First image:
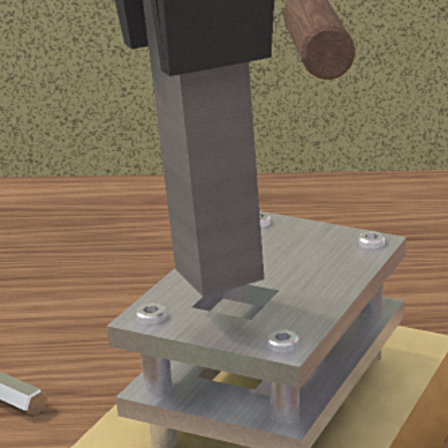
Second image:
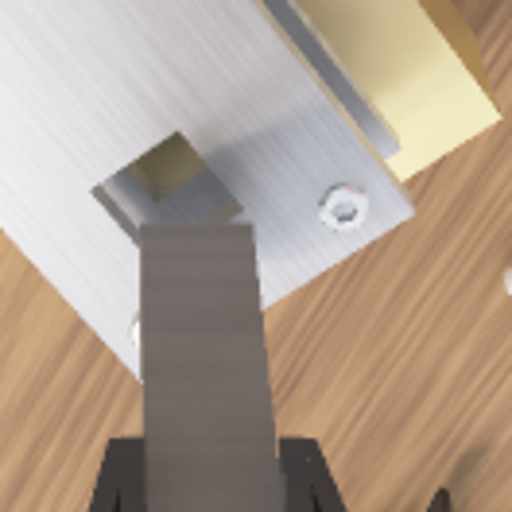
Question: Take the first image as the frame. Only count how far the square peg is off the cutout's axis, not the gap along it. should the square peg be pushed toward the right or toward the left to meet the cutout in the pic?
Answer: toward the right
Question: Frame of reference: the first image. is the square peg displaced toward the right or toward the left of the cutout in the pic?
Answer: toward the left
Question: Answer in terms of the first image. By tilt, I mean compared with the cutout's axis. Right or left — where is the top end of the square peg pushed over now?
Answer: It is pushed over to the left.
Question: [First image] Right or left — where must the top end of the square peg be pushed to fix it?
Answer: It must be pushed to the right.
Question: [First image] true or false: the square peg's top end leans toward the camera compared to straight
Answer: true
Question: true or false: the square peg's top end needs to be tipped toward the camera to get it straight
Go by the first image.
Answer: false
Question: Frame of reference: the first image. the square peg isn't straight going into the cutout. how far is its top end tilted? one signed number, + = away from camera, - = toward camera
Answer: -2°
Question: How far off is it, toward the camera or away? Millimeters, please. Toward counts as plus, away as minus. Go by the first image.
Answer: +4.4 mm
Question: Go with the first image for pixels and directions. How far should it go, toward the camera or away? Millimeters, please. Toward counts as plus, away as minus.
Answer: -4.4 mm
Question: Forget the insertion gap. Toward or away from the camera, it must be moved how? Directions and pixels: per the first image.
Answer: Away from the camera
